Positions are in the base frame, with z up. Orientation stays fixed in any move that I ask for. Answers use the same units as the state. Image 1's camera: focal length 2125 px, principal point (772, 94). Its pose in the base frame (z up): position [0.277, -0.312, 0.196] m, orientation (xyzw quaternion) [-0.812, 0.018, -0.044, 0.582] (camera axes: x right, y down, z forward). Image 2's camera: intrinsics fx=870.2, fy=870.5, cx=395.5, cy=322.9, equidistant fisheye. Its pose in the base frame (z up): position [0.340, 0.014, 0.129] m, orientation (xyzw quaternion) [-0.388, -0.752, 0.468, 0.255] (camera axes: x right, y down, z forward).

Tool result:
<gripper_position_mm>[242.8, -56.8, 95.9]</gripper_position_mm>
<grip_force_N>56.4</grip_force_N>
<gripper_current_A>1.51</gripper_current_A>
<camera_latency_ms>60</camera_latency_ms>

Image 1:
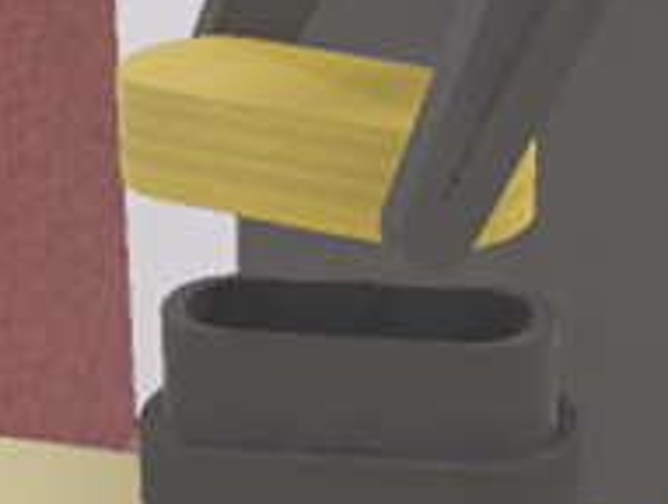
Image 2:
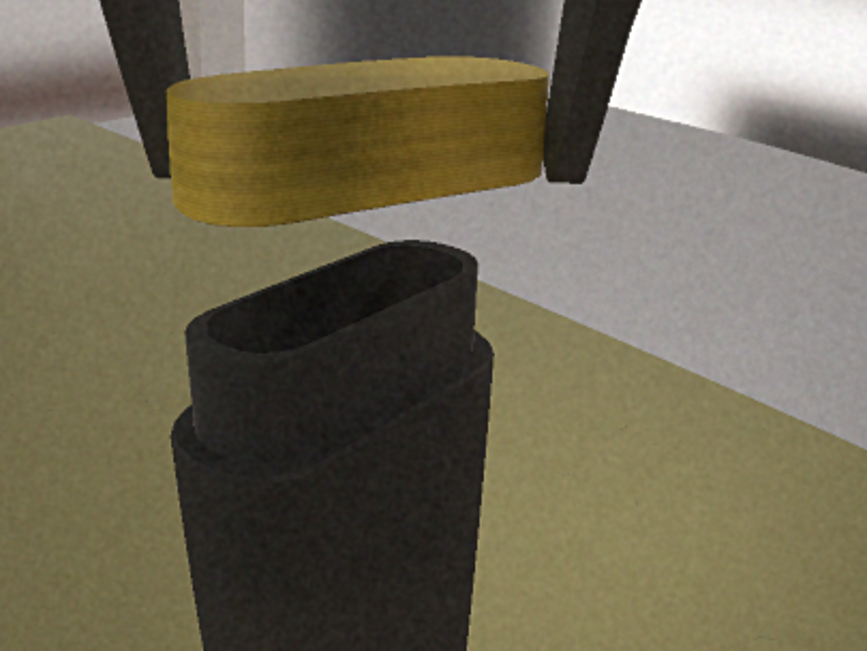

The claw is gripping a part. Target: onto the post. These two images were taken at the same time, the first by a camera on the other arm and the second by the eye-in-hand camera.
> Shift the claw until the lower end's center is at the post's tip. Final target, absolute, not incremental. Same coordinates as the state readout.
[247.0, -57.9, 80.4]
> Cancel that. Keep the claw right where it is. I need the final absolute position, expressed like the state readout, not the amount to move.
[242.8, -56.8, 95.9]
